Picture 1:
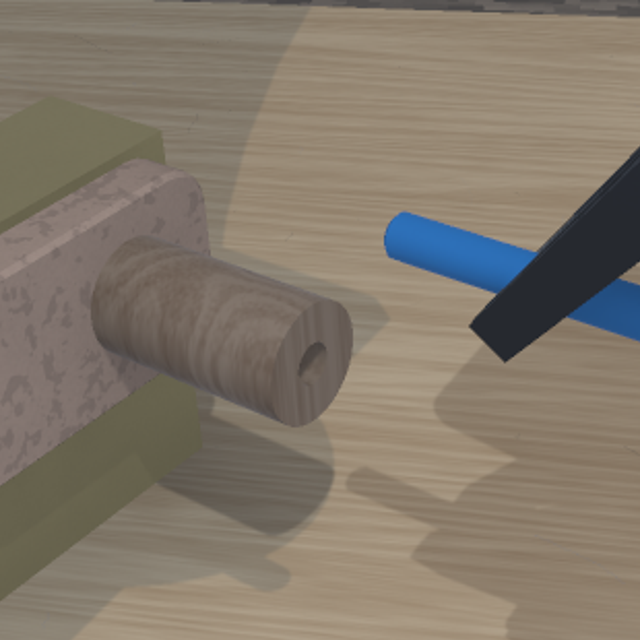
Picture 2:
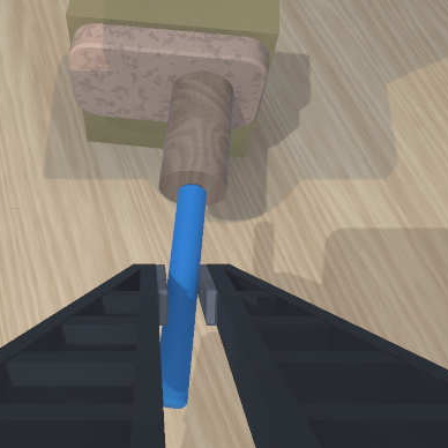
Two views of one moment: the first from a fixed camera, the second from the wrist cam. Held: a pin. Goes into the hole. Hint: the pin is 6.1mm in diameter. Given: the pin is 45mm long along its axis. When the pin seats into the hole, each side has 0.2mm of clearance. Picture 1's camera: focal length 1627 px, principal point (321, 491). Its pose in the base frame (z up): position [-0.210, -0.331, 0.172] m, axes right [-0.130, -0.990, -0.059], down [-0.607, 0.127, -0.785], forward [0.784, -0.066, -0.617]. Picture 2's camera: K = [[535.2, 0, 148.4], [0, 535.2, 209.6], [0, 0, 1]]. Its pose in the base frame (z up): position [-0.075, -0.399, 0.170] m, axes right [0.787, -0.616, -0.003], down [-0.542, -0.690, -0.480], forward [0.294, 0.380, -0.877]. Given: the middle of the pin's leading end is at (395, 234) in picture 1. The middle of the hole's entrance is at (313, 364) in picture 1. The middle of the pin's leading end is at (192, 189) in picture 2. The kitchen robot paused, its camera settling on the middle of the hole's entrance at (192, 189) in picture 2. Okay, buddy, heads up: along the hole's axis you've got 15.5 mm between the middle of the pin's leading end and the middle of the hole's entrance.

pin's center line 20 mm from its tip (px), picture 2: (183, 275)
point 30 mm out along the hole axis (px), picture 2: (182, 293)
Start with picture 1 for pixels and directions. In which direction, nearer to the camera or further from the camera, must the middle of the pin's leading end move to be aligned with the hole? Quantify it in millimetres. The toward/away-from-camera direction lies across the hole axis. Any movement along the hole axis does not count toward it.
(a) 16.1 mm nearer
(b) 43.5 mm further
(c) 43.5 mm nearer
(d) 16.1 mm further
d
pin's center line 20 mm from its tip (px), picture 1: (530, 277)
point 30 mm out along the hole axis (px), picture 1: (492, 433)
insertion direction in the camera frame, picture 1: [-0.79, -0.34, 0.51]
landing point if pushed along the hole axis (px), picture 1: (299, 203)
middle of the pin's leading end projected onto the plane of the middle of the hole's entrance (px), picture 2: (198, 132)
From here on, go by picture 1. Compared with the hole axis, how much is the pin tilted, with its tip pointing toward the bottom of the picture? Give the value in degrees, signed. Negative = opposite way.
0
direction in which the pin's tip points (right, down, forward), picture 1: [-0.79, -0.34, 0.51]
